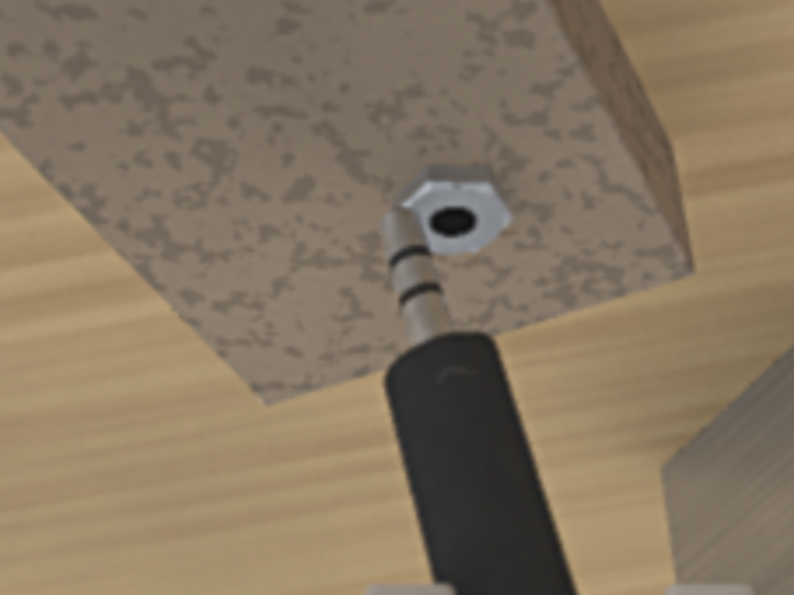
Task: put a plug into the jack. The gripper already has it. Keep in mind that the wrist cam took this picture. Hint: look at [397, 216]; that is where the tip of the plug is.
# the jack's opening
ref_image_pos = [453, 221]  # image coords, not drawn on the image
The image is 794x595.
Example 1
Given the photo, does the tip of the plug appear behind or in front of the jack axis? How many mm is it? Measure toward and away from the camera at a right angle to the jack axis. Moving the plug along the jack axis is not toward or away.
2.7 mm in front

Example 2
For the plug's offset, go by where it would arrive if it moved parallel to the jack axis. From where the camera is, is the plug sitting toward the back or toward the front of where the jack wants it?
front

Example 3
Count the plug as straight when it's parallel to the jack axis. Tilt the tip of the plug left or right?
Right

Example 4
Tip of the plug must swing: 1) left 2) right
2

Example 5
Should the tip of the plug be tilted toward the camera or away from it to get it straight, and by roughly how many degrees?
Away from the camera, 3°

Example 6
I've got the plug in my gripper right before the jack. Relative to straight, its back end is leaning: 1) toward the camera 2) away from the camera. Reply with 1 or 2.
2

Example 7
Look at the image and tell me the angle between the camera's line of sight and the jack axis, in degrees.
52

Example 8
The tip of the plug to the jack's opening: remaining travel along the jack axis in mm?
1.4 mm

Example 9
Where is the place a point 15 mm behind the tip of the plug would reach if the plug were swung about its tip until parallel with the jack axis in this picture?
[394, 380]

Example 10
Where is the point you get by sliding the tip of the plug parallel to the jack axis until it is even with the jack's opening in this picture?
[398, 202]
